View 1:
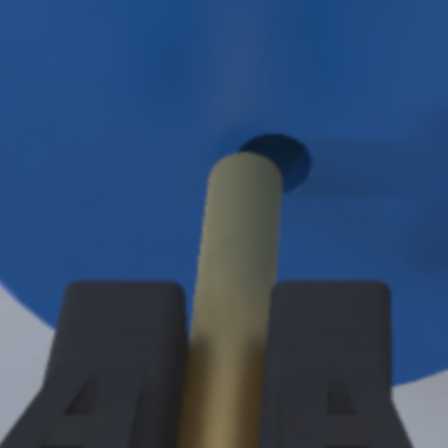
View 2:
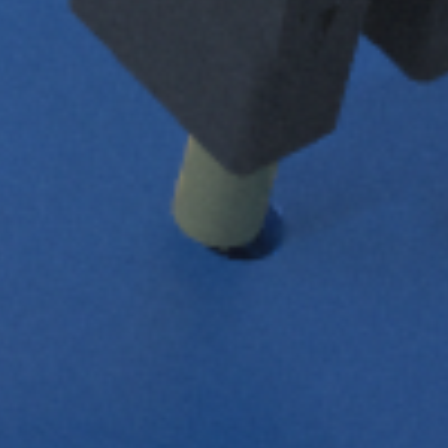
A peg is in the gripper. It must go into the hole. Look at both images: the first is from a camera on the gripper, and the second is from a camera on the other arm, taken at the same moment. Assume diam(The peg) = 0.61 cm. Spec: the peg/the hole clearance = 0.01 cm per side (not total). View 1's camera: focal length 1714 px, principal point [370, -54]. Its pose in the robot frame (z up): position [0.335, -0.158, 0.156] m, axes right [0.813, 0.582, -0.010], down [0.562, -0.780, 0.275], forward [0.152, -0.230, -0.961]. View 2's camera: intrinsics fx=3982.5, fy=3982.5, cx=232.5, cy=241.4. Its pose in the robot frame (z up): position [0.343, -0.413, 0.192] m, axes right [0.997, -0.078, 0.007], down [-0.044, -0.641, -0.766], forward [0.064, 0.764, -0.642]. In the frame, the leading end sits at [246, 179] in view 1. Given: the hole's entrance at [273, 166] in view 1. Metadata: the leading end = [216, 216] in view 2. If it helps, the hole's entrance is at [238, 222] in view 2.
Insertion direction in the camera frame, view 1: [-0.04, -0.49, 0.87]
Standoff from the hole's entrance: 1.8 mm
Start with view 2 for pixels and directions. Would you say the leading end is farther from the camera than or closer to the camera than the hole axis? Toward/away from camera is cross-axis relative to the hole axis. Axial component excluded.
Closer
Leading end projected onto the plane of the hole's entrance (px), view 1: [246, 166]
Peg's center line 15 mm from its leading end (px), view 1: [235, 299]
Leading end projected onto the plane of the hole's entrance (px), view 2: [211, 234]
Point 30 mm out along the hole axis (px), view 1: [271, 427]
